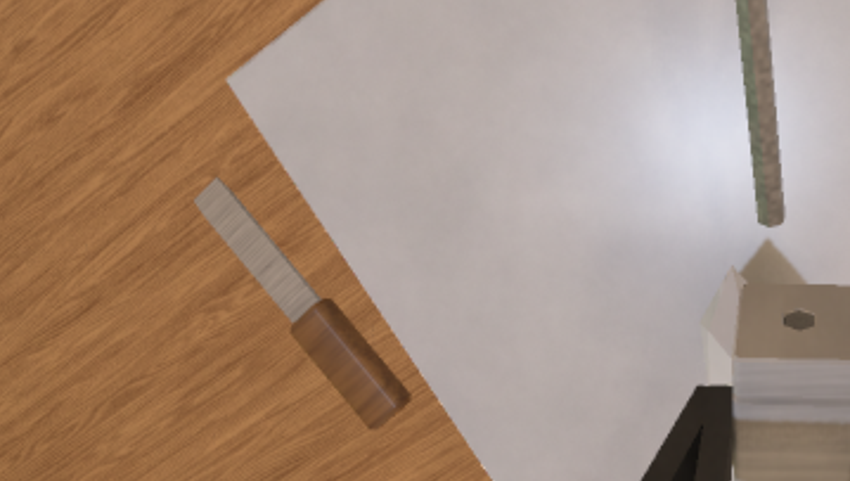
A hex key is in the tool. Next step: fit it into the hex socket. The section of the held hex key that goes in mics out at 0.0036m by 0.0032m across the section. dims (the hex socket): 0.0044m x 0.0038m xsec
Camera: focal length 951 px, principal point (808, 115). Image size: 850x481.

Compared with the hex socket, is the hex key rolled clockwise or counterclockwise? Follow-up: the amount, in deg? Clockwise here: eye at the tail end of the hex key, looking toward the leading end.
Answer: Unclear from this view: somewhere between 33° clockwise and 0°. I'd look again from closer, or from another side.

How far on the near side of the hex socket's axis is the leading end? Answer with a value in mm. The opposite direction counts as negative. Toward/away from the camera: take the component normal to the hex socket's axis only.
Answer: -4.8

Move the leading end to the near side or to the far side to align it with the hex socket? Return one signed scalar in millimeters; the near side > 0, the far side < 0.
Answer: 4.8

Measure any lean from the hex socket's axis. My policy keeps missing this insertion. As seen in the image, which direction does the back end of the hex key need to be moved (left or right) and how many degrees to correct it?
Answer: Right, 5 degrees

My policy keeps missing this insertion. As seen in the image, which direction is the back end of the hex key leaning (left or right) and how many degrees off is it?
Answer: Left, 5 degrees

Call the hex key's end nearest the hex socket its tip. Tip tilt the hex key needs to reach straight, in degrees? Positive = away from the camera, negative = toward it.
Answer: -5°

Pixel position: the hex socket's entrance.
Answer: (799, 319)

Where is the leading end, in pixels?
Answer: (771, 220)

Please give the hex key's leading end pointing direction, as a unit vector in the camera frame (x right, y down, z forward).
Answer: [0.06, 0.87, 0.48]

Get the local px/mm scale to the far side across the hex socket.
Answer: 4.7

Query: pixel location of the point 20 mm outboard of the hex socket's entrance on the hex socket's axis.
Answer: (802, 177)

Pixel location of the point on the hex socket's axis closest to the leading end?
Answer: (801, 240)

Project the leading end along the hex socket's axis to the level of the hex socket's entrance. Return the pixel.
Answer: (771, 297)

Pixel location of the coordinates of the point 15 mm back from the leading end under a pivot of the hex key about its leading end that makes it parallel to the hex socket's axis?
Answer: (772, 110)
